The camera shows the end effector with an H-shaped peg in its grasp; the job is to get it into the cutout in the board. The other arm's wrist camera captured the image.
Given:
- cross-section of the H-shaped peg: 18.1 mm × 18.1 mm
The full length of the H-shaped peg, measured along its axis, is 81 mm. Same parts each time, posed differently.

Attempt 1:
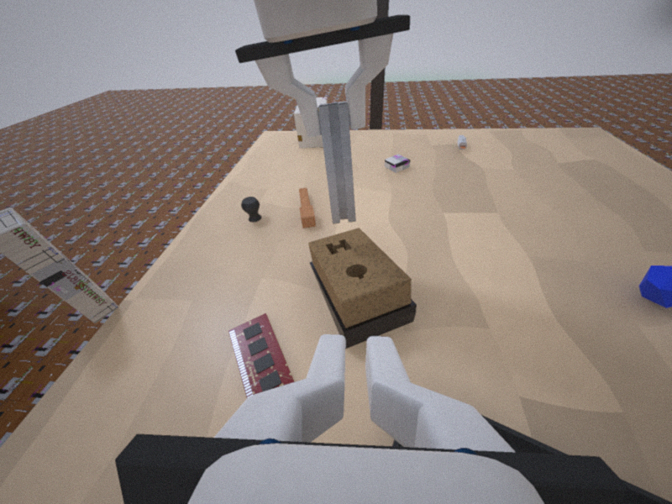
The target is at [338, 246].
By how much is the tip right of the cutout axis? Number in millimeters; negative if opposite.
7.7
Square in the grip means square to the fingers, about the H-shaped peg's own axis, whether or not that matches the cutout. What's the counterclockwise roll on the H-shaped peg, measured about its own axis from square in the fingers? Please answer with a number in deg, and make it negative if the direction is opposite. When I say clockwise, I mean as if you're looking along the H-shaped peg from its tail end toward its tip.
0
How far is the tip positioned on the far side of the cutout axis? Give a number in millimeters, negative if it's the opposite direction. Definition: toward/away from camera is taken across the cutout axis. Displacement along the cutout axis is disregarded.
-2.6
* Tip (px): [343, 218]

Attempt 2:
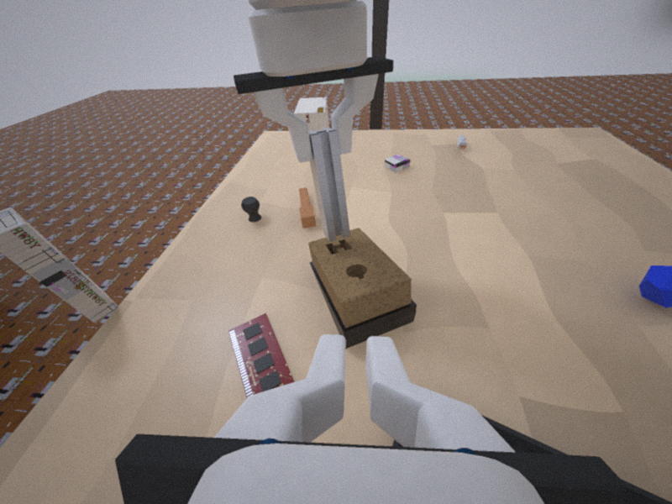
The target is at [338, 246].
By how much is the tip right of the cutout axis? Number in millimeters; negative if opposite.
-0.1
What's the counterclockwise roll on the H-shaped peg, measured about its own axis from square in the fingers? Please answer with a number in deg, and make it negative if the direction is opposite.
2
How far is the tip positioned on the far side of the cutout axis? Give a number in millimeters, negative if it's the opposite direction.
0.1
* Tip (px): [336, 234]

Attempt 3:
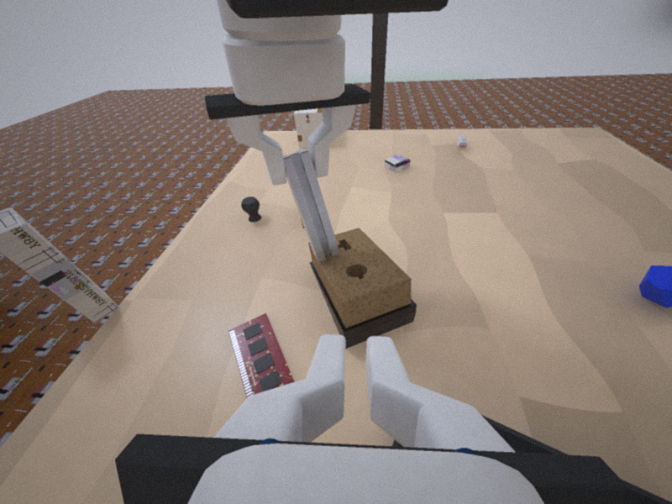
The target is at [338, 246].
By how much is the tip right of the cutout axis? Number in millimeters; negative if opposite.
-10.8
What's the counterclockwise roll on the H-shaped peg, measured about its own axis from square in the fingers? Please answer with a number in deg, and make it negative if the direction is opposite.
-3
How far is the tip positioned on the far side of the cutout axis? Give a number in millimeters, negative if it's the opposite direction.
-11.8
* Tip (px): [326, 254]

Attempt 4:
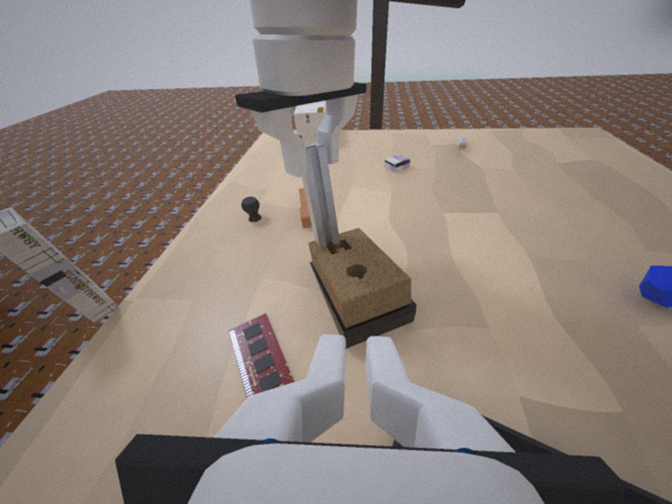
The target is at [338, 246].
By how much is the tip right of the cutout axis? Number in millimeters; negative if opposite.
-8.9
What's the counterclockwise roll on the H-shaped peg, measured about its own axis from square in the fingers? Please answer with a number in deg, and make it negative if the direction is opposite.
-28
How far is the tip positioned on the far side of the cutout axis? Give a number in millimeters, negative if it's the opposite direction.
8.8
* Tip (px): [327, 241]

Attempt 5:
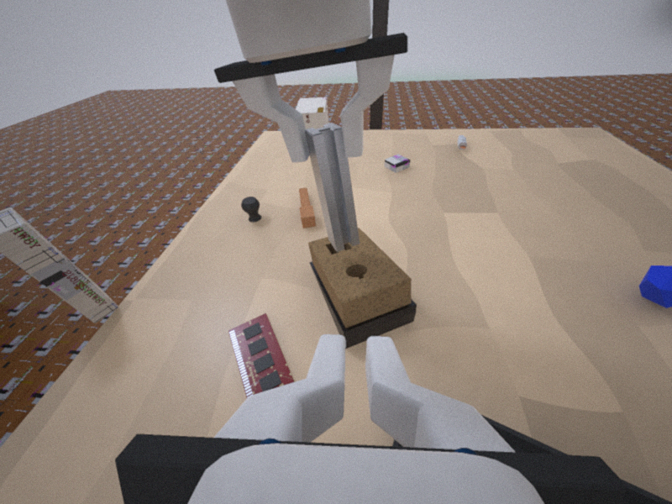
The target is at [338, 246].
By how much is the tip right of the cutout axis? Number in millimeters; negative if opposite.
4.9
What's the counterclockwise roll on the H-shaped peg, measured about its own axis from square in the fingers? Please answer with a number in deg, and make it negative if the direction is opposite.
29
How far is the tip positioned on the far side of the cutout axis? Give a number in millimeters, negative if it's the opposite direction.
-23.2
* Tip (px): [344, 242]

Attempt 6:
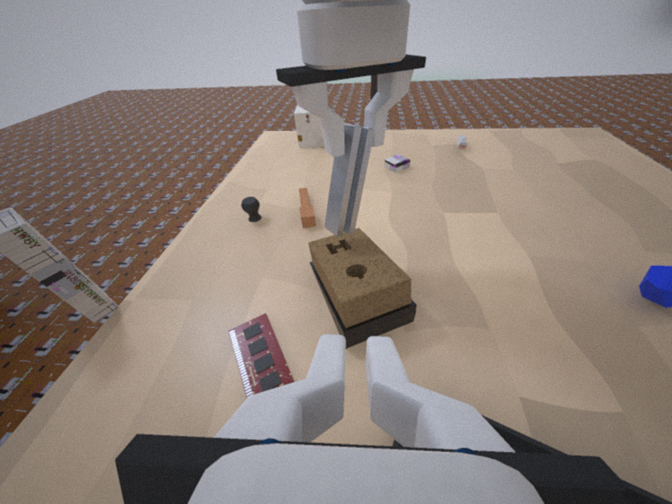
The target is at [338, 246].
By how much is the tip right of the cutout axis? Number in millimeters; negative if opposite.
2.5
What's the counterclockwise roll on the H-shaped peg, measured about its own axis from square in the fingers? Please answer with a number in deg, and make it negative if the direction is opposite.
10
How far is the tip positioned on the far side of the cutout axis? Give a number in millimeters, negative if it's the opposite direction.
0.7
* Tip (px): [339, 231]
